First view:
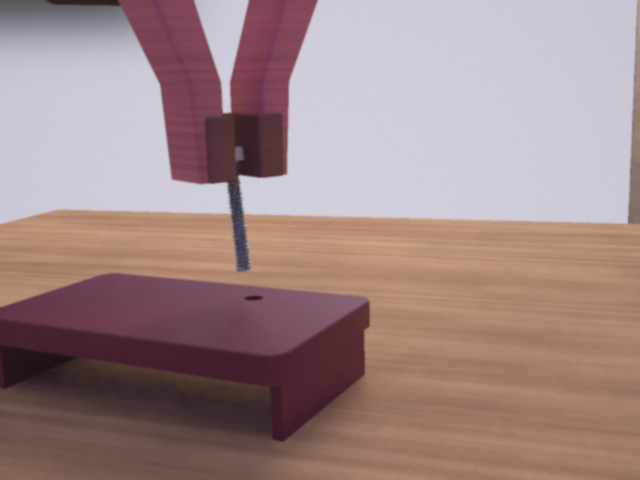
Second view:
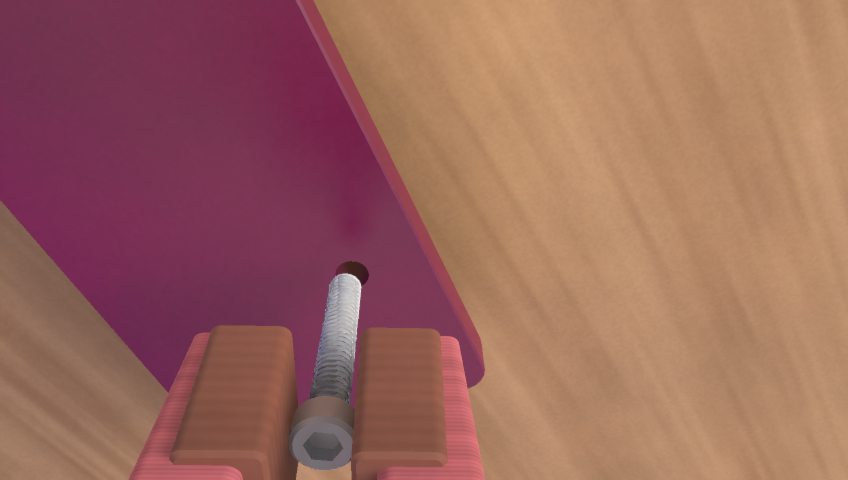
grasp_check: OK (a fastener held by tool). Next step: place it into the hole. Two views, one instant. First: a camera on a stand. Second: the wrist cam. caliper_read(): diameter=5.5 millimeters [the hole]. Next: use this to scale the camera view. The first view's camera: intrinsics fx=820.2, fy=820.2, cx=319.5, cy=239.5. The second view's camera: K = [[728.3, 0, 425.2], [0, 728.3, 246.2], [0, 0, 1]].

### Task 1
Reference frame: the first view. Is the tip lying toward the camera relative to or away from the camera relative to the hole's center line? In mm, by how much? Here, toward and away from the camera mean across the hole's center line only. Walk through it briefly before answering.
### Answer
The first view: tip at [244, 270], hole at [253, 298]
The second view: tip at [345, 286], hole at [352, 274]
Let g be the gap along the axis, d the offset away from the first view's camera, and s the offset to the right in the first view
s ≈ -2.3 mm
In the first view it looks 8.2 mm out along the axis: 0.97 g + 0.25 d = 8.2
In the second view it looks 1.9 mm out along the axis: 0.6 g - 0.71 d + 0.37 s = 1.9
Solving: g = 7.8 mm, d = 2.7 mm
So: Away, 2.7 mm
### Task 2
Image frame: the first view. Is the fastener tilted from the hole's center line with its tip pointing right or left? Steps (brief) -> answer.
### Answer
Tip at [244, 270]
20 mm back along its center line: [235, 202]
If it were straight, that would be at [241, 203]
The difference has a component of 5.3 px left
At about 3.46 px/mm, that's 5.3 / 3.46 = 1.5 mm
Its rear end leans asin(1.5 / 20) = 4° that way, so its tip points right
So: Right
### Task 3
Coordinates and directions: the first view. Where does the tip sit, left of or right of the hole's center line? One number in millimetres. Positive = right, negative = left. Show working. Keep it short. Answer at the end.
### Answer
Tip at [244, 270], hole at [253, 298]
Gap along the axis ≈ 7.8 mm
Pushed straight in, it lands at [245, 296]
Its miss has a component of 7.8 px left
Scale that way ≈ 3.42 px/mm
Offset = 7.8 / 3.42 = 2.3 mm
So: -2.3
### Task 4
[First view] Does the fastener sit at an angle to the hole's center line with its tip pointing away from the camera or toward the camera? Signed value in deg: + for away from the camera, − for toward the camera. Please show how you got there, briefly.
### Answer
If it were straight, the fastener would be seen about 77° from end-on
It's seen about 84° from end-on
Its rear end leans 84 - 77 = 7° away from the camera, so its tip points toward the camera
So: -7
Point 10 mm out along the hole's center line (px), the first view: [252, 264]
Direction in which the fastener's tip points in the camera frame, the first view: [0.12, 0.99, 0.08]
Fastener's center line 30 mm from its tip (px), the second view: [328, 411]
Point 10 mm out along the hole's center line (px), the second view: [348, 313]
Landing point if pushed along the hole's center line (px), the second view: [349, 257]
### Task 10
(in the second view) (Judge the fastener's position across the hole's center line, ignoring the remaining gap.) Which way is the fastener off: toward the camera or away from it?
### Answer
Toward the camera, 3.4 mm.
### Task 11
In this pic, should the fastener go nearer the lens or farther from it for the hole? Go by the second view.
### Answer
Farther
